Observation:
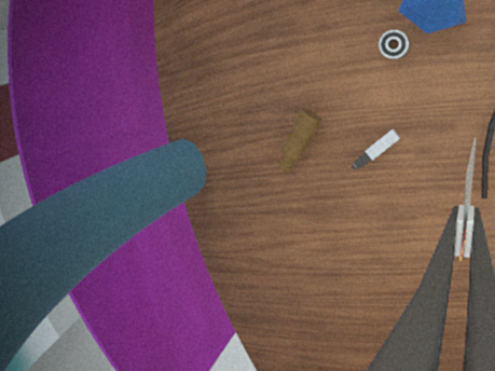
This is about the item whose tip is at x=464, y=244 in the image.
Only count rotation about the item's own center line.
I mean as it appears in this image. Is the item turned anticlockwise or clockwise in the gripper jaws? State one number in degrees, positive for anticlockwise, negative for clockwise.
-6
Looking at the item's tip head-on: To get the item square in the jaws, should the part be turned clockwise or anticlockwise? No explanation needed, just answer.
clockwise
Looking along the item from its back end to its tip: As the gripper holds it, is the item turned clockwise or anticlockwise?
clockwise
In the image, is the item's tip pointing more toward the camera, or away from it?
away
